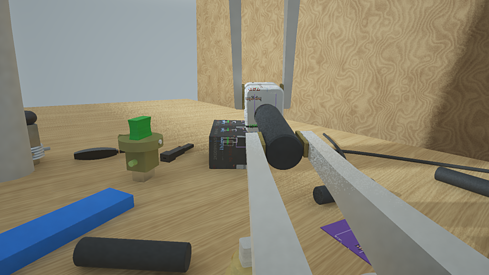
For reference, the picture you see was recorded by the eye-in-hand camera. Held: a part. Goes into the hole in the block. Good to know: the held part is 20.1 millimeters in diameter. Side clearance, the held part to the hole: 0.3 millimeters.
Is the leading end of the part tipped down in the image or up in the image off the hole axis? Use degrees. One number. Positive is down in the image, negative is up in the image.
0
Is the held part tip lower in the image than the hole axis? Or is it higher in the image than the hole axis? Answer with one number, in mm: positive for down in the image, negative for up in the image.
-2.1
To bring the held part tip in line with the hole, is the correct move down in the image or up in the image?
Down
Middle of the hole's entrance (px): [266, 115]
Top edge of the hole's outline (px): [266, 103]
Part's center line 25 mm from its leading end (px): [271, 125]
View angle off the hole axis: 15 deg
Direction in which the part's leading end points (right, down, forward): [-0.04, -0.32, 0.95]
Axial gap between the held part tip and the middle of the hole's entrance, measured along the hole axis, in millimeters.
Can't tell exactly at this size: roughly 4 to 28 mm. A closer look would help.
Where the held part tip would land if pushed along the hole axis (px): [266, 113]
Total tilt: 1 deg
